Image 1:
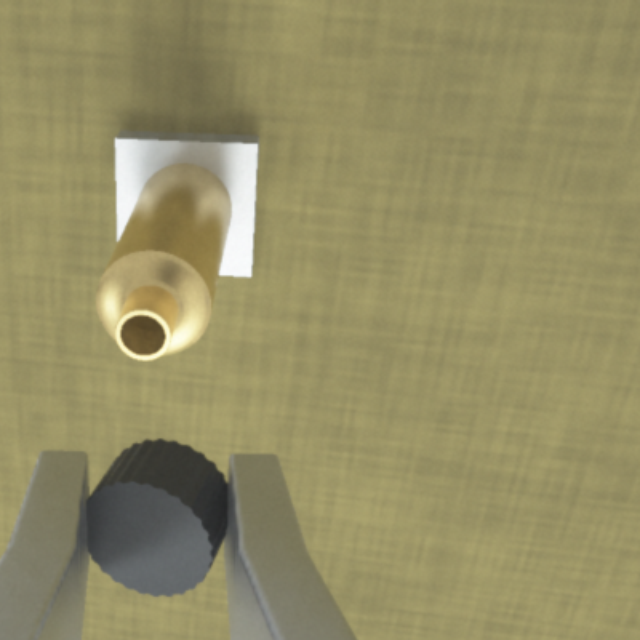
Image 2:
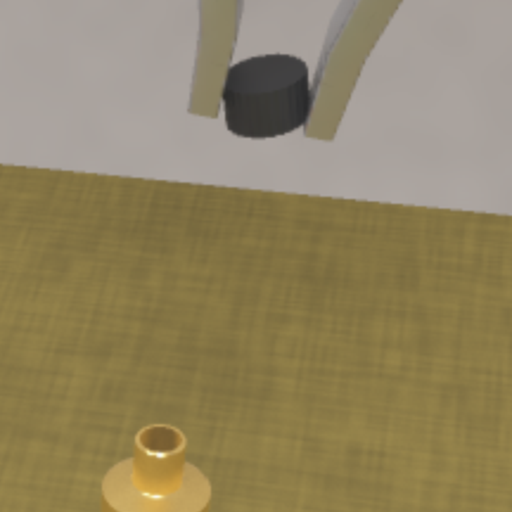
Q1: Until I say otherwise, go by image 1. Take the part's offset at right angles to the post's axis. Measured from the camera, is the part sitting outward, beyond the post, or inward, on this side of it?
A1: Inward
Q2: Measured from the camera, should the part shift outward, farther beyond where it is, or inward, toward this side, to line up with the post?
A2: Outward
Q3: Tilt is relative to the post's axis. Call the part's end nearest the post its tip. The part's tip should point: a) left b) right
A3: a
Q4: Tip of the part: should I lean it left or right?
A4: Left.
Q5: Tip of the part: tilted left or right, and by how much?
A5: Right by 11.1°
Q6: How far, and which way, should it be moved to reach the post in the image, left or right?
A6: 13.7 mm left
